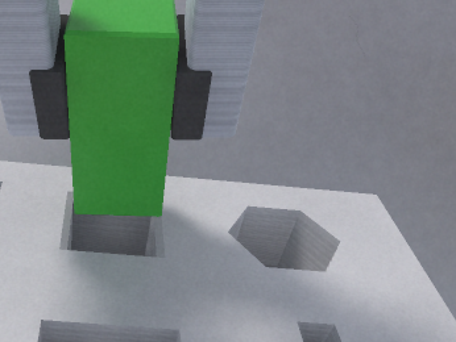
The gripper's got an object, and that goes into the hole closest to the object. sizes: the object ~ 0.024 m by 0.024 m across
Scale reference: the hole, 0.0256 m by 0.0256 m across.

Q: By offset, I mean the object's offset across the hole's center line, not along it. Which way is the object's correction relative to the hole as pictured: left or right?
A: Left
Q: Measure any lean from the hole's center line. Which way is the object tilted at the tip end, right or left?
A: Right
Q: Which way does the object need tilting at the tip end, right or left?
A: Left
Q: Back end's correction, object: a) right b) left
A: a
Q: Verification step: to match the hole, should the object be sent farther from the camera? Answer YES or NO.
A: NO
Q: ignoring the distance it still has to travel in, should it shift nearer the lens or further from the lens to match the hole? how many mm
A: nearer the lens, 4 mm
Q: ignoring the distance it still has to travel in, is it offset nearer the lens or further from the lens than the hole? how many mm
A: further from the lens, 4 mm
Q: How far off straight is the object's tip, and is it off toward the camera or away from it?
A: 2.7°, away from the camera
